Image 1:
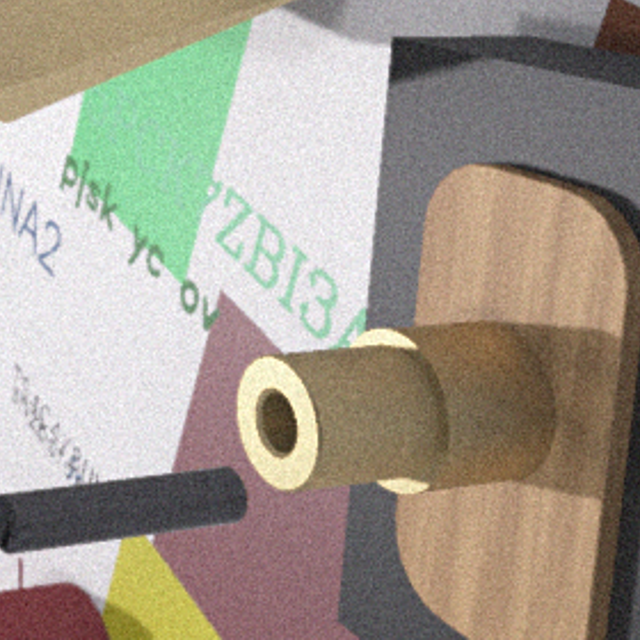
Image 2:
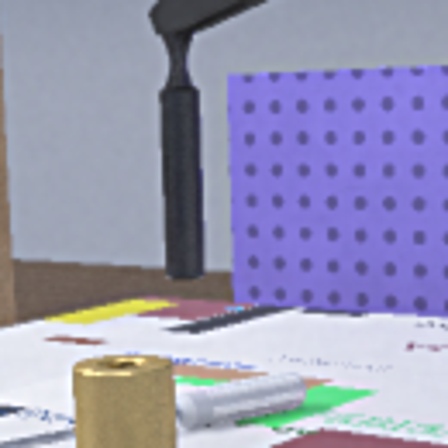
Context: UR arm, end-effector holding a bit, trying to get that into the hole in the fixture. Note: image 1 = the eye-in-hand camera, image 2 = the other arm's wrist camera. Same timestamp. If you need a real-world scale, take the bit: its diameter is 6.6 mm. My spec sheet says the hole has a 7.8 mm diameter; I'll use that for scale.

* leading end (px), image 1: [234, 493]
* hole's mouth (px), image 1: [275, 422]
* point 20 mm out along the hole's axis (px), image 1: [141, 437]
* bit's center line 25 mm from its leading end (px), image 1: [48, 518]
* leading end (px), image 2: [185, 278]
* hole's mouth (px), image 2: [122, 363]
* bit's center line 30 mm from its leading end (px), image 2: [179, 94]
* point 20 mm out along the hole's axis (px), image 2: [117, 246]
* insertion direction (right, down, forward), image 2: [0.05, 0.99, 0.15]
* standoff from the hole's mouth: 15.1 mm
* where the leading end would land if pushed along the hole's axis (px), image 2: [189, 368]
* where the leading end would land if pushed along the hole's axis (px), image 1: [339, 480]

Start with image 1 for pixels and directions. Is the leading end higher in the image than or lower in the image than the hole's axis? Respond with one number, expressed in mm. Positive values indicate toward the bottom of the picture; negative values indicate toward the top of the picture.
7.8

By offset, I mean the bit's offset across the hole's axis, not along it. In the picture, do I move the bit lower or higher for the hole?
Move it higher in the picture.

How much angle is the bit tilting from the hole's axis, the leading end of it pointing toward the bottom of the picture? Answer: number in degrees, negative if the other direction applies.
0

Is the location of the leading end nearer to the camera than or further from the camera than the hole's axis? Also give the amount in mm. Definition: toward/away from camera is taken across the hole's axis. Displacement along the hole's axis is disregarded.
nearer, 10.6 mm

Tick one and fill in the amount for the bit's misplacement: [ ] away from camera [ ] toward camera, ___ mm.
Toward camera, 10.6 mm

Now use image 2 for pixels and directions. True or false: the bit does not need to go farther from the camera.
False

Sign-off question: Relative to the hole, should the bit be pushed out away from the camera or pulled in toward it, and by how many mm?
Out away from the camera, 7.1 mm
